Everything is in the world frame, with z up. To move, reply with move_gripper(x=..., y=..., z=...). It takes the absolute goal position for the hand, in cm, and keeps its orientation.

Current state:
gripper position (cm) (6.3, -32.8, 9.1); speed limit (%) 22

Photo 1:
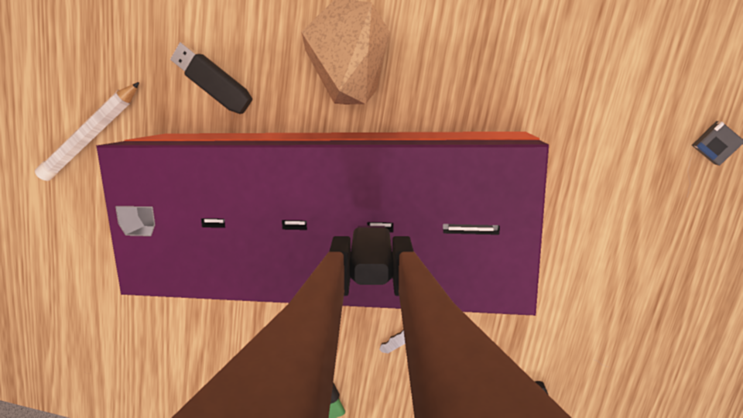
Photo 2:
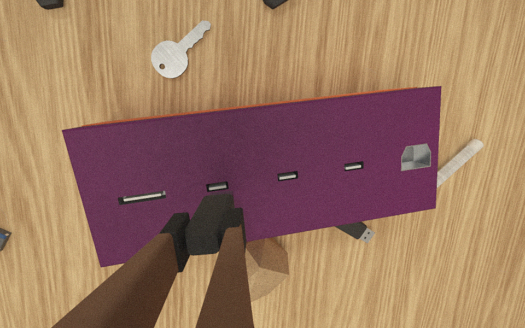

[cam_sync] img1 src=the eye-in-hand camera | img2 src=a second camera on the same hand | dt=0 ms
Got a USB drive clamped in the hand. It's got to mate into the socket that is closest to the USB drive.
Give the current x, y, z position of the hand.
(6.3, -32.8, 9.1)
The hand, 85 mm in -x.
move_gripper(x=-2.2, y=-32.8, z=9.1)
